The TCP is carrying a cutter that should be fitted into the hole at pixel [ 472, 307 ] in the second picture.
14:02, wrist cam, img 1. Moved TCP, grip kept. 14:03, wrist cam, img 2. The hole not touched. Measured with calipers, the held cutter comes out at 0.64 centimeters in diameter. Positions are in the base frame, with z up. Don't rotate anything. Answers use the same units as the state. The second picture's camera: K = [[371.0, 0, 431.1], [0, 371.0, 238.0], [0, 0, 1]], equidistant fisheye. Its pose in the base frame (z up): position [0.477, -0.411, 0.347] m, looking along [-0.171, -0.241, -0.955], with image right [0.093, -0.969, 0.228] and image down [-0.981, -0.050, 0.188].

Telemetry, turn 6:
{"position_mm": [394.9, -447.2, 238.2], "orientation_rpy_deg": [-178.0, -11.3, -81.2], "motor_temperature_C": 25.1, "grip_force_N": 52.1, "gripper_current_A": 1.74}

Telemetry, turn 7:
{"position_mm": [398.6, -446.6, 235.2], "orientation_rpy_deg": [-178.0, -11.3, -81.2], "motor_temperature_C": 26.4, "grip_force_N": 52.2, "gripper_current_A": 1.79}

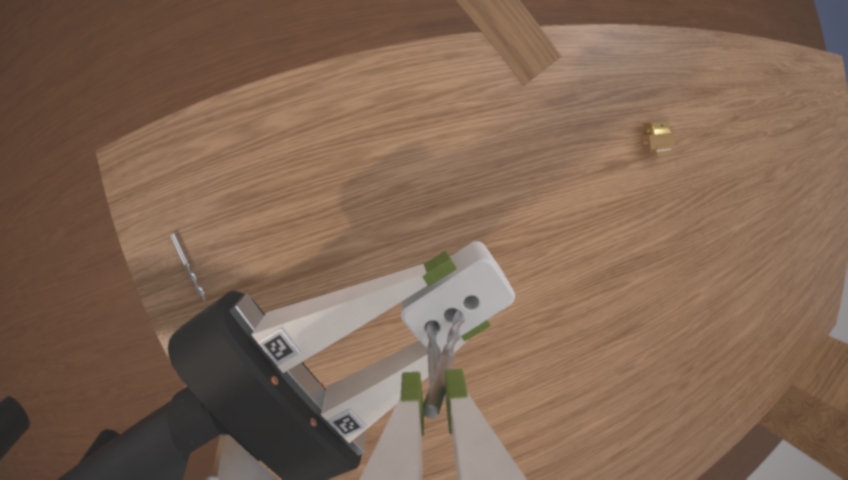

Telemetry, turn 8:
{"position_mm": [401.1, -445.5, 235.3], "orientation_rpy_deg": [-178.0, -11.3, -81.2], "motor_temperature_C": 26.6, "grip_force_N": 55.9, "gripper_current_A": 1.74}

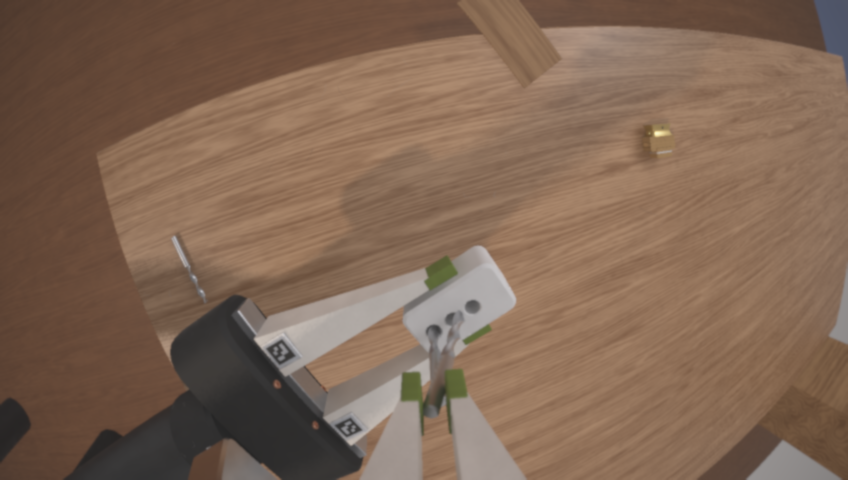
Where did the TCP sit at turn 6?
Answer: [394.9, -447.2, 238.2]
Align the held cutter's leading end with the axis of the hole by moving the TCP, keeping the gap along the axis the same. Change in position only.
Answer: [4.1, -5.5, 1.5]
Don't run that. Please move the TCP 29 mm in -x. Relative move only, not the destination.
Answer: [-29.0, 0.0, 0.0]
